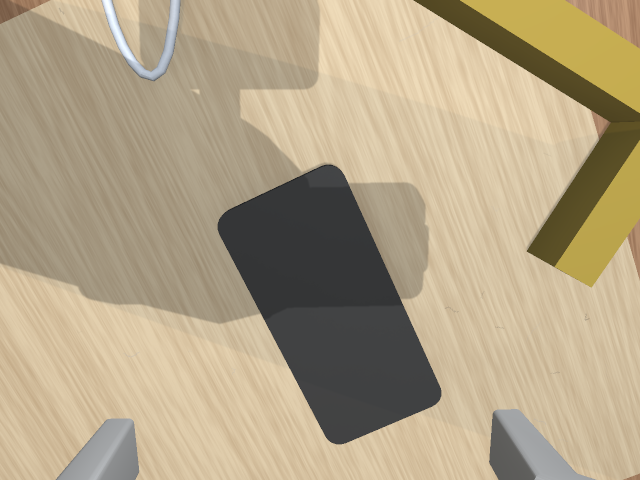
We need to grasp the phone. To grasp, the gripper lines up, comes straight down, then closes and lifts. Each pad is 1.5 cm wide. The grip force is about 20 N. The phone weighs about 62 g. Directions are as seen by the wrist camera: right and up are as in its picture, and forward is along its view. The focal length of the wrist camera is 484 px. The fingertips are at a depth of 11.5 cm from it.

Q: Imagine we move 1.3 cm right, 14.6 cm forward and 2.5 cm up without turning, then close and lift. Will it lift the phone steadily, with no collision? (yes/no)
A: no

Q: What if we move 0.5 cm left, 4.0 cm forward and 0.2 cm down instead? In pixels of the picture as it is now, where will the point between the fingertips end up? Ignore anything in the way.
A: (300, 397)

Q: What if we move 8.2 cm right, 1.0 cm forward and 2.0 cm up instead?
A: (634, 348)

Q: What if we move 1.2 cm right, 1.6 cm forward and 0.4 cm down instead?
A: (358, 433)

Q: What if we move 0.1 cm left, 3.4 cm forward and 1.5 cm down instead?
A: (314, 444)

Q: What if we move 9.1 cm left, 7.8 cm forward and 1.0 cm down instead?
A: (87, 384)

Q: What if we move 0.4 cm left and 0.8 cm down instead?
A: (299, 474)

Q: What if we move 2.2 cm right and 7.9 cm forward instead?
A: (372, 360)
